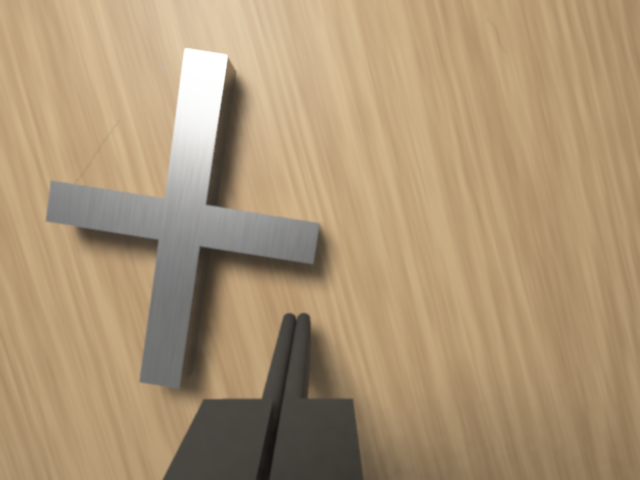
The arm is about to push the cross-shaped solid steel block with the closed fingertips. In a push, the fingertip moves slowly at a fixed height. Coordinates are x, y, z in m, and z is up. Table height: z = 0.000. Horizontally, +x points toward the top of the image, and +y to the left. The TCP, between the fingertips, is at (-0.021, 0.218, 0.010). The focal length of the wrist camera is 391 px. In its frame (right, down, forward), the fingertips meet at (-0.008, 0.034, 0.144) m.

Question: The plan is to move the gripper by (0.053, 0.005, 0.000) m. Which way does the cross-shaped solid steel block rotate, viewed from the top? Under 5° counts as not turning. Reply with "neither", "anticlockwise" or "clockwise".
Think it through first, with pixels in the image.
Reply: The push goes from (297, 333) to (284, 190).
In the image, it goes mostly up.
The center of mass is at (189, 222).
The push's line passes right of the center of mass.
Pushing up, right of the center of mass, turns it counterclockwise.
Answer: anticlockwise

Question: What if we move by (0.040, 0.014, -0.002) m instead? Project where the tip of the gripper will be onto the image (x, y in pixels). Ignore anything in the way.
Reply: (259, 223)
